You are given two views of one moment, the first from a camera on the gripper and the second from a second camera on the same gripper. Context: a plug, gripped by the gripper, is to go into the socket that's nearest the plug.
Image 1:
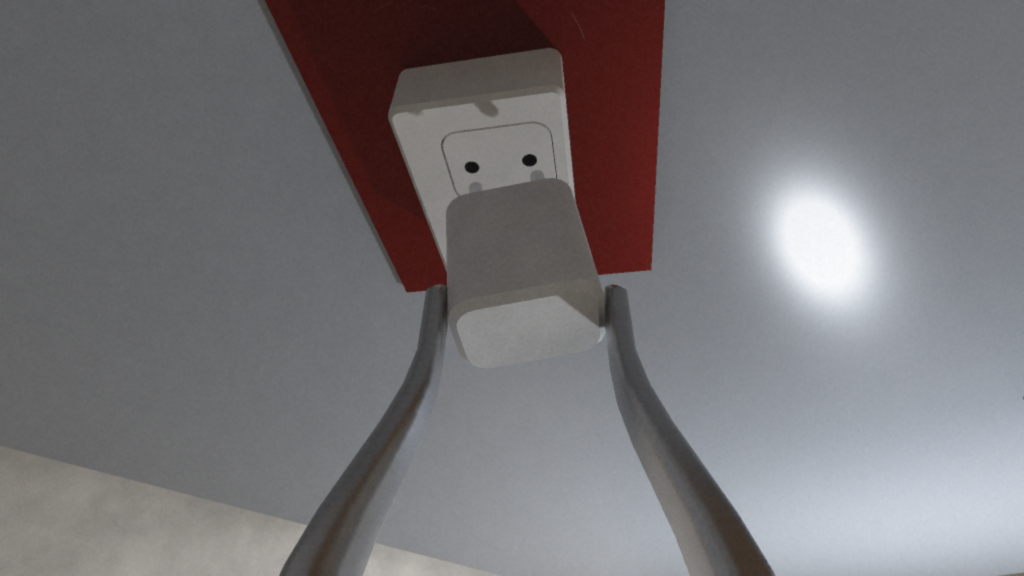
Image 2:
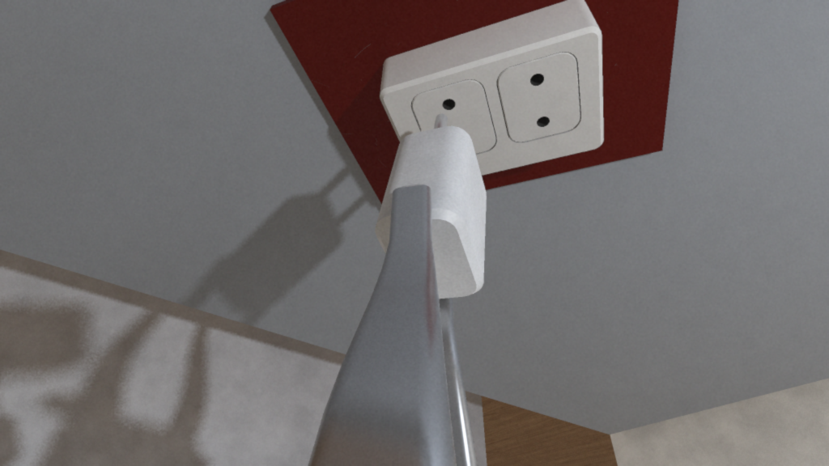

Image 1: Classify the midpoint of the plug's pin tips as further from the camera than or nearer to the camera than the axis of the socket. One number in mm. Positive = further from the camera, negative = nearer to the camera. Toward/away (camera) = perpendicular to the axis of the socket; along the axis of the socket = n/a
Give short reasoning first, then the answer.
Image 1: tip at (506, 181), socket at (500, 163)
Image 2: tip at (448, 140), socket at (455, 124)
Let g be the gap along the axis, d the offset away from image 1's camera, and s the offset to the right in image 1
s ≈ 2.0 mm
In image 1 it looks 5.1 mm out along the axis: 0.61 g + 0.79 d - 0.01 s = 5.1
In image 2 it looks -2.9 mm across the axis (right is positive): 1.0 d = -2.9
Solving: g = 12.1 mm, d = -2.9 mm
So: -2.9
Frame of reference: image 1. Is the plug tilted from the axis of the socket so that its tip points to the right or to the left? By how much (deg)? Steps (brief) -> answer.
Tip at (506, 181)
50 mm back along its center line: (524, 296)
If it were straight, that would be at (501, 311)
The difference has a component of 22.3 px to the right
At about 4.1 px/mm, that's 22.3 / 4.1 = 5.4 mm
Its rear end leans asin(5.4 / 50) = 6° that way, so its tip points to the left
So: 6 degrees left
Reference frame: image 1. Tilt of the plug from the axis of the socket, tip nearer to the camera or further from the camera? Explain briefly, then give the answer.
Tip at (506, 181)
50 mm back along its center line: (524, 296)
If it were straight, that would be at (501, 311)
The difference has a component of 13.5 px nearer to the camera
At about 2.54 px/mm, that's 13.5 / 2.54 = 5.3 mm
Its rear end leans asin(5.3 / 50) = 6° that way, so its tip points further from the camera
So: Further
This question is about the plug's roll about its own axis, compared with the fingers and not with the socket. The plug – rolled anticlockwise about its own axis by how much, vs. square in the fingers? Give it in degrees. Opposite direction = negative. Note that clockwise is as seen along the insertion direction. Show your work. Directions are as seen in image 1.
Across its tip, its midline runs from (469, 188) to (543, 174)
Square in the fingers, that would run from (468, 183) to (543, 178)
So it's rolled about 8° anticlockwise
So: 8
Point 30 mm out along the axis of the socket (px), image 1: (497, 228)
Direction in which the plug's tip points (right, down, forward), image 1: [-0.10, -0.70, 0.71]
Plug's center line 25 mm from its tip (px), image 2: (442, 181)
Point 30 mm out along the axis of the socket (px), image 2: (459, 176)
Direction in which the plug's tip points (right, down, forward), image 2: [0.14, -0.70, 0.70]
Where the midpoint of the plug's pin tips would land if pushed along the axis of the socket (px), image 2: (447, 120)
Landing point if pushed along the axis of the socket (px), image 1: (507, 156)
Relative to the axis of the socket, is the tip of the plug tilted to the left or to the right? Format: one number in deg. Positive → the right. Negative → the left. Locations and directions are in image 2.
6
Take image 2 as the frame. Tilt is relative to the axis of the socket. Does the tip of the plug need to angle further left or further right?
Further left
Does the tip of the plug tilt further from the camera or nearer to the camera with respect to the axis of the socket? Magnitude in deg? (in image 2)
6 degrees further
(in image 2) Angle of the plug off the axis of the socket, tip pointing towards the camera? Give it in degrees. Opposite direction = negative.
-6
